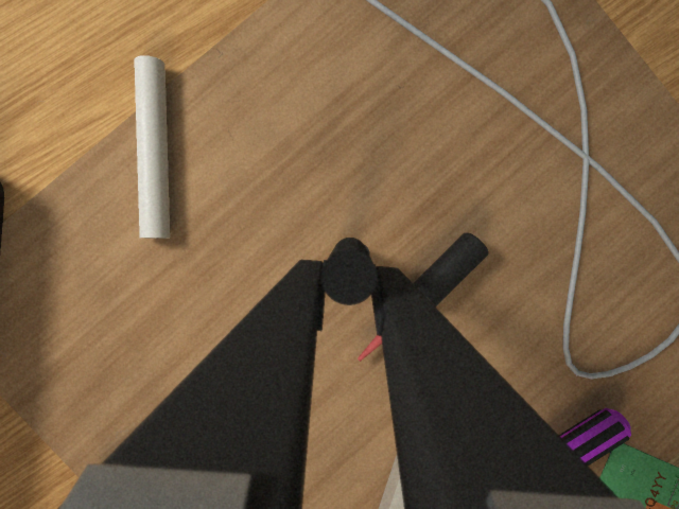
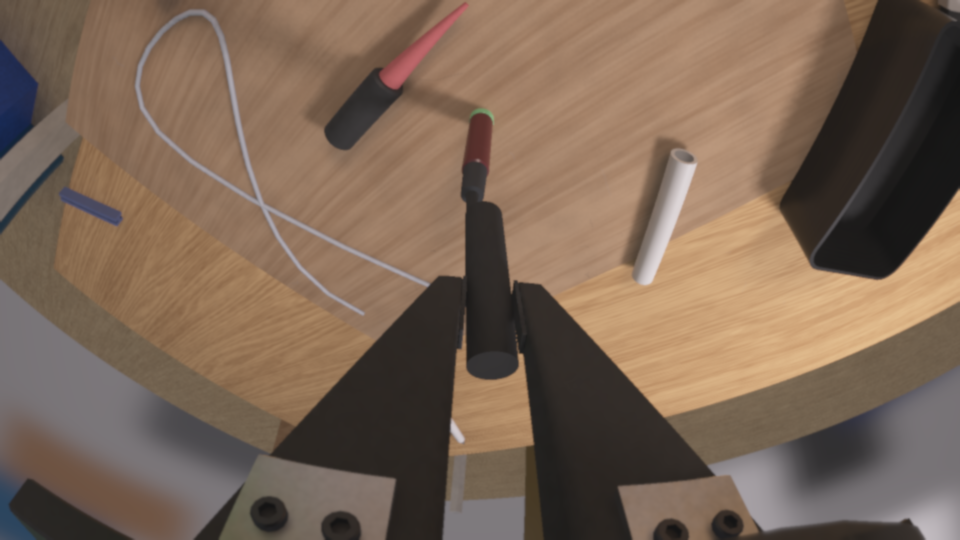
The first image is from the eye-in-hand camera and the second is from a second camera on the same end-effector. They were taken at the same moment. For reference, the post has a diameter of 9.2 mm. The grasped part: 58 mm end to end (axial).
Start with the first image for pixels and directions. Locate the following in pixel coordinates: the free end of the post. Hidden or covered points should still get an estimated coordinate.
[362, 254]
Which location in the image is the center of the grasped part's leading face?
[350, 254]
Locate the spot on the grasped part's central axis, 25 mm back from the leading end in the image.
[349, 261]
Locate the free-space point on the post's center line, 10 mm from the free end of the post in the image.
[365, 254]
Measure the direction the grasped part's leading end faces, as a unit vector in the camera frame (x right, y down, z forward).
[0.03, -0.09, 1.00]
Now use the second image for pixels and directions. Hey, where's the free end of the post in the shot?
[470, 213]
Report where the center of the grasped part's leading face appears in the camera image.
[483, 215]
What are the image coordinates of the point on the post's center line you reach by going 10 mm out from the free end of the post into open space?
[467, 234]
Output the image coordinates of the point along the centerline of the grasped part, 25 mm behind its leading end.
[486, 268]
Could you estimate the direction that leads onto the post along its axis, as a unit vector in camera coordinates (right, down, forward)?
[0.06, -0.75, 0.66]
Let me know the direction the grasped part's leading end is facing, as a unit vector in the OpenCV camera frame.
[-0.03, -0.69, 0.72]
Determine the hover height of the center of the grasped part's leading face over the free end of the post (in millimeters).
1
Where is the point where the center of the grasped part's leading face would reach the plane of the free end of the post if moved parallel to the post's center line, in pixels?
[483, 214]
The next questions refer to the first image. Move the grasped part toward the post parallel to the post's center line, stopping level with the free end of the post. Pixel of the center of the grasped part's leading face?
[349, 254]
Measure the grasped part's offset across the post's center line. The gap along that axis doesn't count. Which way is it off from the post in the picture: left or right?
Left
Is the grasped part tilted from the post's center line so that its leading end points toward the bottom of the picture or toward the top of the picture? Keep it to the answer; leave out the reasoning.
Up
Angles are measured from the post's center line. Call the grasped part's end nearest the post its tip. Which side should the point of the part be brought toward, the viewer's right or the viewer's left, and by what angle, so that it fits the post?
The viewer's left, 5°
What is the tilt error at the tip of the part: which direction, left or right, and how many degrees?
Right, 5°
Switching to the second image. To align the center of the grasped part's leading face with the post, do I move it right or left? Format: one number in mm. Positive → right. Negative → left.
-5
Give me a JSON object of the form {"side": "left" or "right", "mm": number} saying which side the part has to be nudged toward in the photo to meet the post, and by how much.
{"side": "left", "mm": 5}
